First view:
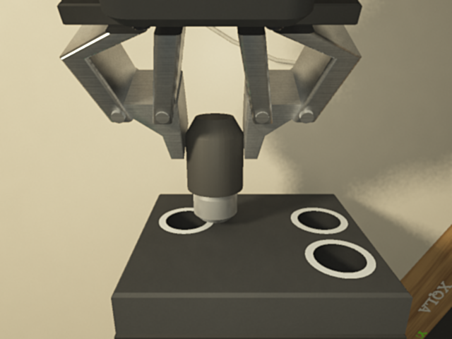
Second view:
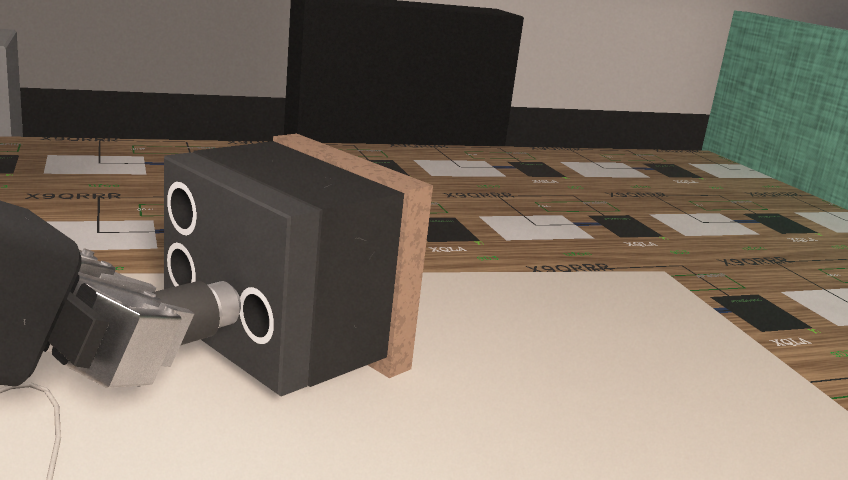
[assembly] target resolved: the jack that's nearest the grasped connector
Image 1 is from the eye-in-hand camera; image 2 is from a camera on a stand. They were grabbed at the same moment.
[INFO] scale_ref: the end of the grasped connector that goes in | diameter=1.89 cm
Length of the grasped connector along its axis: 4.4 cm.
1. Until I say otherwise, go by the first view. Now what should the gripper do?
Move the grasped connector 13 mm left and 4 mm farther from the camera. Then push it straight in.
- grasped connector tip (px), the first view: x=215, y=215
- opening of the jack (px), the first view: x=186, y=219
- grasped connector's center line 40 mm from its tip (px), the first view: x=214, y=126
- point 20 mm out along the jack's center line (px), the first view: x=185, y=178
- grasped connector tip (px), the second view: x=232, y=301
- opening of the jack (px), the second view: x=256, y=315
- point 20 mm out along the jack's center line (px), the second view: x=215, y=327
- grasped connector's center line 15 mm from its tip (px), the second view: x=201, y=309
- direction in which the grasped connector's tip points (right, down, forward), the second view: [0.69, -0.18, 0.70]
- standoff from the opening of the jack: 3 mm
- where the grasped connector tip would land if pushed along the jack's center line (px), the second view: x=238, y=299
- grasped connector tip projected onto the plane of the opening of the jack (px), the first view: x=215, y=222
